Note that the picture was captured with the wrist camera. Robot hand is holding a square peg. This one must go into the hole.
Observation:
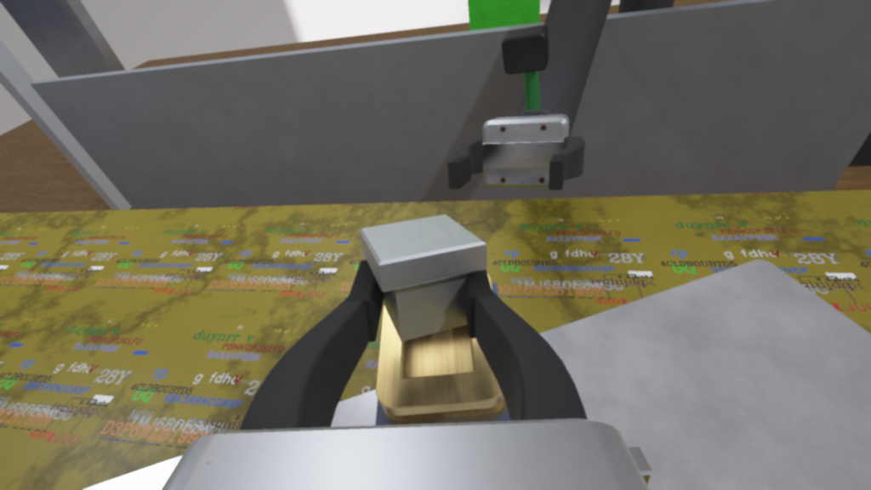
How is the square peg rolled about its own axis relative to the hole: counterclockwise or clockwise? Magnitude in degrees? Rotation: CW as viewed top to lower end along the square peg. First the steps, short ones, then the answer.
Across its lower end, its midline runs from [392, 323] to [455, 307]
Matched to the hole, that would run from [391, 316] to [458, 313]
So it's rolled about 21° counterclockwise
So: counterclockwise, 21°

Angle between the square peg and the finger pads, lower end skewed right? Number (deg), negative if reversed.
2

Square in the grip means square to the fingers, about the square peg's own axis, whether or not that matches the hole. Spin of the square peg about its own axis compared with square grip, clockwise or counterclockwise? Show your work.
Across its lower end, its midline runs from [392, 323] to [455, 307]
Square in the fingers, that would run from [391, 317] to [457, 313]
So it's rolled about 19° counterclockwise
So: counterclockwise

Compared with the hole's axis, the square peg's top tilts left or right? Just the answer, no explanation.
right

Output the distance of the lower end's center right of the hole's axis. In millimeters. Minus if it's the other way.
-2.0

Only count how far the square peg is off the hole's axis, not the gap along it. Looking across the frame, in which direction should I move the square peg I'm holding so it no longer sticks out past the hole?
To the right.

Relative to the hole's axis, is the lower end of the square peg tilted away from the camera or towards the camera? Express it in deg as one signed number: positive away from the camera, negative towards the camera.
-20

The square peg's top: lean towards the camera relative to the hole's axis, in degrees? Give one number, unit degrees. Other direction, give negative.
-20
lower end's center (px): [424, 315]
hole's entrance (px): [436, 342]
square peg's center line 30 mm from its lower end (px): [419, 247]
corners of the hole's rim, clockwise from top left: [404, 319], [467, 312], [473, 370], [402, 377]
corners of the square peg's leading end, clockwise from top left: [384, 306], [443, 293], [468, 324], [401, 341]
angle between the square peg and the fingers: 94°
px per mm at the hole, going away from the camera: 1.9
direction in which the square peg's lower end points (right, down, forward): [0.06, 0.93, 0.37]
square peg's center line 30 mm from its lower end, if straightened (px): [411, 264]
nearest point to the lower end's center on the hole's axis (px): [429, 314]
